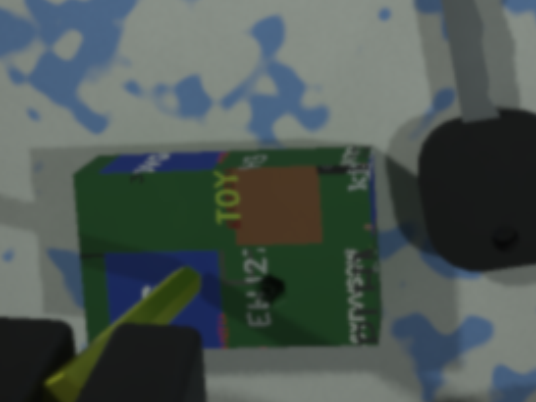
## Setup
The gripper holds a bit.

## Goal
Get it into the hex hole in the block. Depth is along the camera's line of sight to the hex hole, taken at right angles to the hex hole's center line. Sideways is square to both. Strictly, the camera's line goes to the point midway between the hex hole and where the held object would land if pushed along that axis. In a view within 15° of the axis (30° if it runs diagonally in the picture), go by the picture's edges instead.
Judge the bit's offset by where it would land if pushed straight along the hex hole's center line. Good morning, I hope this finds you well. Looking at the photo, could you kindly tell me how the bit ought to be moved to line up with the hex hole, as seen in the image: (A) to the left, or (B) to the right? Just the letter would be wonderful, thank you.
B

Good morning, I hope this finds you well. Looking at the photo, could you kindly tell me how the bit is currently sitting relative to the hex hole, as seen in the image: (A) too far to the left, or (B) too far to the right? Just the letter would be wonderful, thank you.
A

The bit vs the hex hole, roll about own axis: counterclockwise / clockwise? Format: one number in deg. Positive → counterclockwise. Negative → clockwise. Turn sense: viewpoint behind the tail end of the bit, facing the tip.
-4

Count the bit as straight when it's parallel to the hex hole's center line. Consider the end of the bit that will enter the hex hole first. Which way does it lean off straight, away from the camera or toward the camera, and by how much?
Away from the camera, 11°
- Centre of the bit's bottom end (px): (187, 281)
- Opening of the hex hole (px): (270, 291)
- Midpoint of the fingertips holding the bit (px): (98, 378)
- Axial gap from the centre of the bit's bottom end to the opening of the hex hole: 2 mm
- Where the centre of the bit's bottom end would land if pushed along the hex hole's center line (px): (191, 274)
